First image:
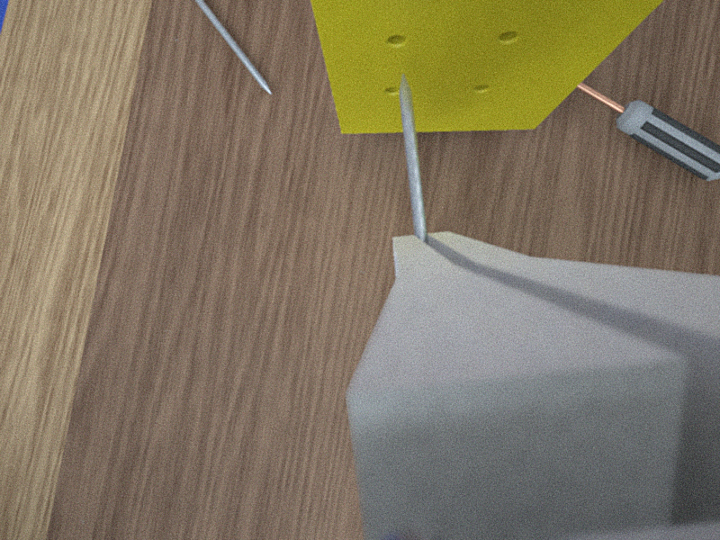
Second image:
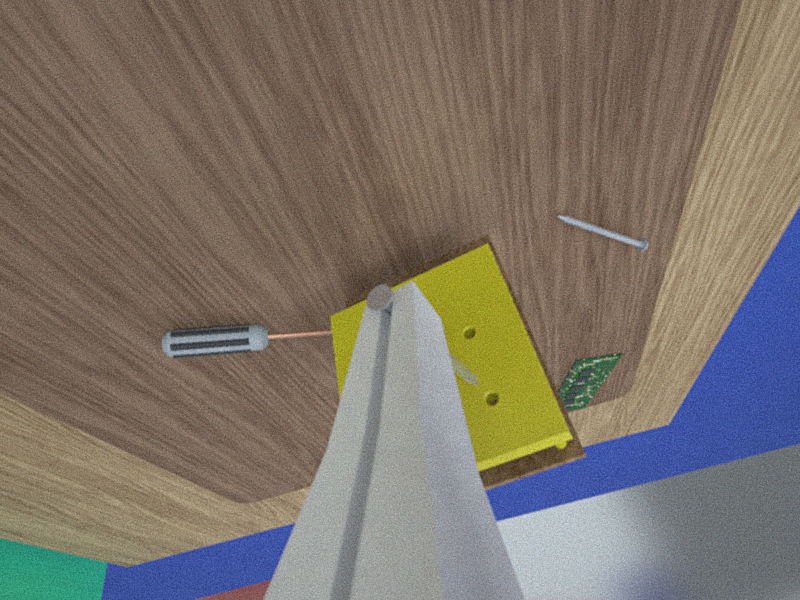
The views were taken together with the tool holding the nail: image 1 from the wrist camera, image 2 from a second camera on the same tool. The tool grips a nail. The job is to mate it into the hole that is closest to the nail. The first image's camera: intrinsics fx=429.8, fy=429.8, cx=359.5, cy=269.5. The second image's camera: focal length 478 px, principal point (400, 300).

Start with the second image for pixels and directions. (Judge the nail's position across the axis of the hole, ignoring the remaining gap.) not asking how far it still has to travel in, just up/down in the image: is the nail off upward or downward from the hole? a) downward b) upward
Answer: b

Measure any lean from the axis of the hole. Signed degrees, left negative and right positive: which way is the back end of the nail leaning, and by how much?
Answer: -5°

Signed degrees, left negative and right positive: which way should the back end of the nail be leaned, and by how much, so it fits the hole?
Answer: +5°

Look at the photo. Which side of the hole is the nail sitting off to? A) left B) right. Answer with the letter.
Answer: A
